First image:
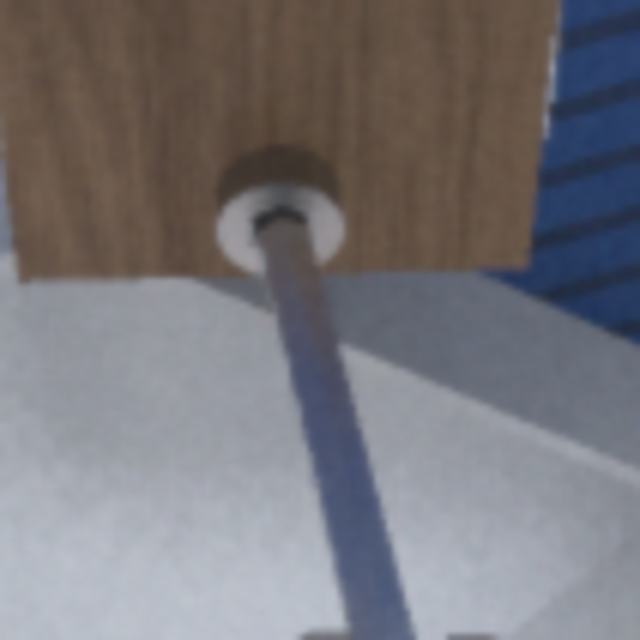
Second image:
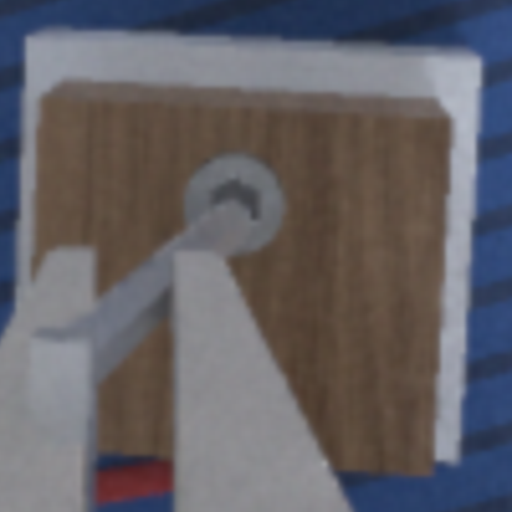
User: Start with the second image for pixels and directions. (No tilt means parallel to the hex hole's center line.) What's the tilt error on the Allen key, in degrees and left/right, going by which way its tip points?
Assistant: 8° right
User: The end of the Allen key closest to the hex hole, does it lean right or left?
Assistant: It leans right.
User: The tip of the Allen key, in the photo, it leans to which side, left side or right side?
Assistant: right
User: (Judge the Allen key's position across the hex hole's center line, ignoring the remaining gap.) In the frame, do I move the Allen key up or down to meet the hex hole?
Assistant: up
